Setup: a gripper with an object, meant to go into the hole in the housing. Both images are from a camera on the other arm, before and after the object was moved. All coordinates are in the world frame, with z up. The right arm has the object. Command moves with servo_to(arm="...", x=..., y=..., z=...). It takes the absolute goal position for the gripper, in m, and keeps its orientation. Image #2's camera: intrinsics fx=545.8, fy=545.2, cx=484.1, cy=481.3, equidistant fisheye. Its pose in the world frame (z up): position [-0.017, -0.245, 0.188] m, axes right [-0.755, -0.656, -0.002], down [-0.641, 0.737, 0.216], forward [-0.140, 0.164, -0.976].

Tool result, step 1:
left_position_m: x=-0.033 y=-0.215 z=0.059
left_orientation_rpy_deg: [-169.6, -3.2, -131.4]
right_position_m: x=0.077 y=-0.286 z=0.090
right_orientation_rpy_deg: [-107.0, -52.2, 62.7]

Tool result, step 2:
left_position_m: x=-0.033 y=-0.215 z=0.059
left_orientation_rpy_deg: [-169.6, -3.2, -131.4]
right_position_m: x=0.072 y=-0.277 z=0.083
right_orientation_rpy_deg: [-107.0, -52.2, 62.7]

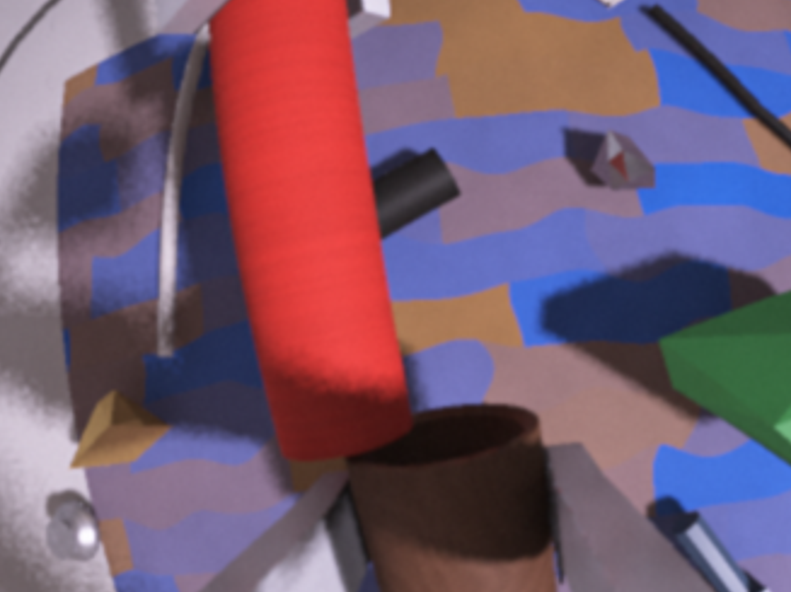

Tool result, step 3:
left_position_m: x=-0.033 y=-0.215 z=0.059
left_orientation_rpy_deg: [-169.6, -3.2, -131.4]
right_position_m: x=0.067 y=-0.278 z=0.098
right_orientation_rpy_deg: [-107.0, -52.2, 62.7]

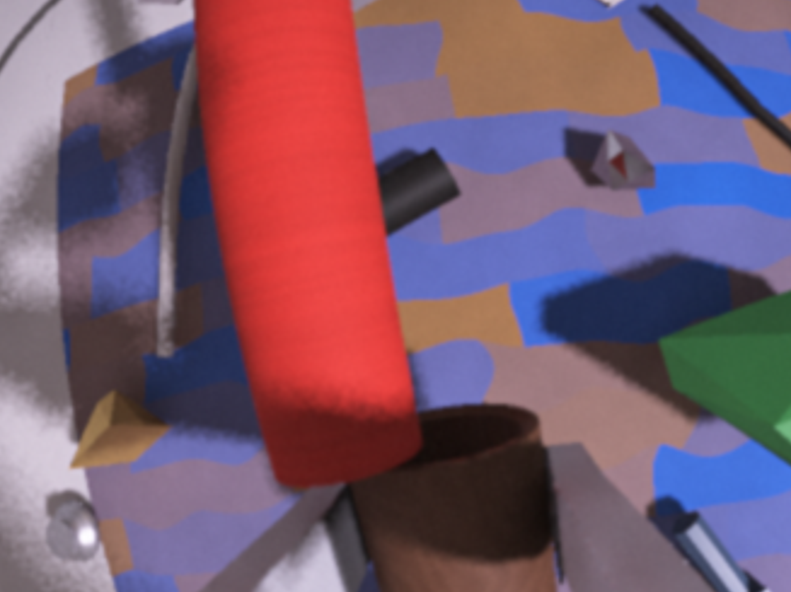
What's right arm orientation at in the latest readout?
[-107.0, -52.2, 62.7]
